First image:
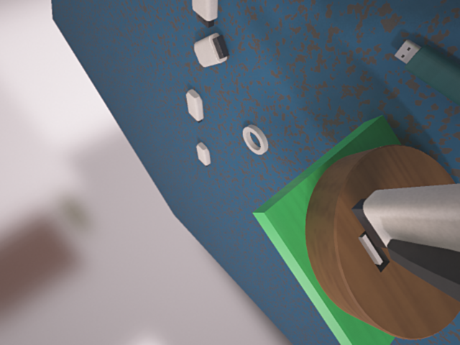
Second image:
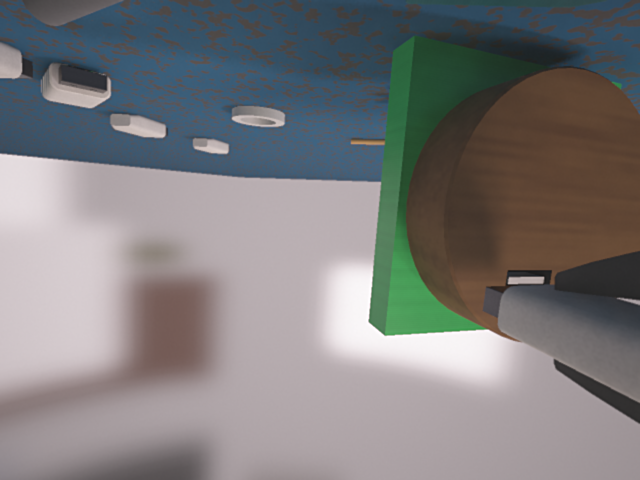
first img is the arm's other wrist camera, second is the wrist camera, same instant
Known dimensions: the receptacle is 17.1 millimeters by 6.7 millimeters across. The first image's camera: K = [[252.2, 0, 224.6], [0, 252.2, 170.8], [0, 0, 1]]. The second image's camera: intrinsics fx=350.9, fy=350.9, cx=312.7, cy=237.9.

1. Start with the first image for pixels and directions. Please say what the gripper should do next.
Shift the grasped cable connector 10 mm toward the bottom of the picture and 12 mm further from the camera. Then push it straight in.
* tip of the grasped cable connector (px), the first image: (368, 222)
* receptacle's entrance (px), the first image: (374, 249)
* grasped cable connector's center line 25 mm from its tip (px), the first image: (445, 227)
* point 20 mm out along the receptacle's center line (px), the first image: (427, 258)
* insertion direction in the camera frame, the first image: [-0.31, 0.15, 0.94]
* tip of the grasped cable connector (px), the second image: (509, 297)
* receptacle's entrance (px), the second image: (528, 281)
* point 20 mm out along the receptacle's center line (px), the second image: (601, 302)
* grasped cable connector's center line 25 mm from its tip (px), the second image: (616, 338)
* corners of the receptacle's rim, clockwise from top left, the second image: (507, 269), (552, 269), (548, 291), (504, 292)
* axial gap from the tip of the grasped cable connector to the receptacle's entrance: 8 mm
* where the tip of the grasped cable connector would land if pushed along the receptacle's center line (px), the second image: (485, 288)
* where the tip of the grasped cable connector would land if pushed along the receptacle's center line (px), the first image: (350, 221)
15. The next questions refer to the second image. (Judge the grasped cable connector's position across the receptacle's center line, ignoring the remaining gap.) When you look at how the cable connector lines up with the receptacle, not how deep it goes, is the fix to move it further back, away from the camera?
Yes
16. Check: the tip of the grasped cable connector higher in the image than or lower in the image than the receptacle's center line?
lower
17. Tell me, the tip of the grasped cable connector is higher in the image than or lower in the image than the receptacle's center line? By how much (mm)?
lower, 6 mm
